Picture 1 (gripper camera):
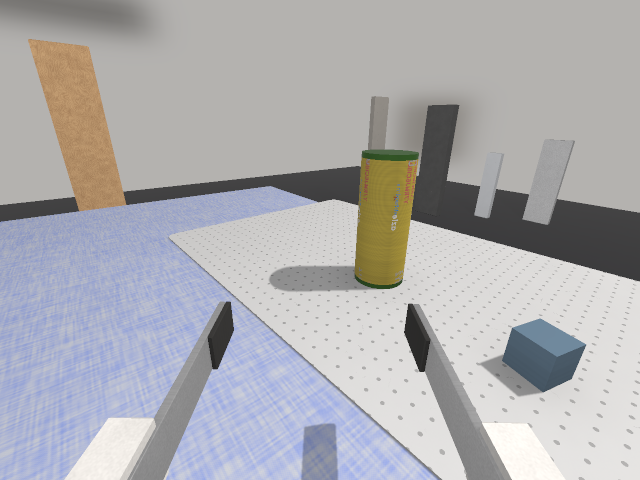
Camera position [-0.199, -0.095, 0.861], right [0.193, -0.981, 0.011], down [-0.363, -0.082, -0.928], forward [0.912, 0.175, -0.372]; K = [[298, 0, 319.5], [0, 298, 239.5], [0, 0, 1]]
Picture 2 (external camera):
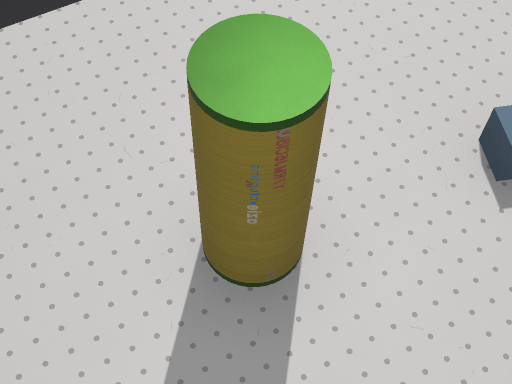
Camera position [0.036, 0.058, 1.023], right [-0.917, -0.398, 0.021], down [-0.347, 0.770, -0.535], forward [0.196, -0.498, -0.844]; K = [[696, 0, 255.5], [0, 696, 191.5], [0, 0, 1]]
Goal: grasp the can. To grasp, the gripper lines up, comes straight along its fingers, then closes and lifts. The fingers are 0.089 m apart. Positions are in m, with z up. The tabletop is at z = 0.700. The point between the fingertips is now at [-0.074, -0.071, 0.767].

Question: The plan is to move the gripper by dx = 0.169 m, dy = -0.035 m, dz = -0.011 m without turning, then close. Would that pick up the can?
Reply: Yes.

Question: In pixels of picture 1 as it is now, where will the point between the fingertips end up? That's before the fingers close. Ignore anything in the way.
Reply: [385, 231]

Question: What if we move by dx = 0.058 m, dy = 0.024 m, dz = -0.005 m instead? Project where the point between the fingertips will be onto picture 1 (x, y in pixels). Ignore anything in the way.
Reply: [301, 269]

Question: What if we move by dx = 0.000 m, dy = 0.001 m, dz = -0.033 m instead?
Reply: [316, 365]

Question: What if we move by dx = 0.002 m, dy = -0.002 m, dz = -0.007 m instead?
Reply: [323, 325]

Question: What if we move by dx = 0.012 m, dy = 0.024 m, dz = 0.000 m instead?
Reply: [280, 299]

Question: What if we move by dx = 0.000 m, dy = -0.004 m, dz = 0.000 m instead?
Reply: [326, 317]

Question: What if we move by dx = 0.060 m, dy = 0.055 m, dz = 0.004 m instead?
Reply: [261, 253]

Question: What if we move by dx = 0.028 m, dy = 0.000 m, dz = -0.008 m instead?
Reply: [328, 300]
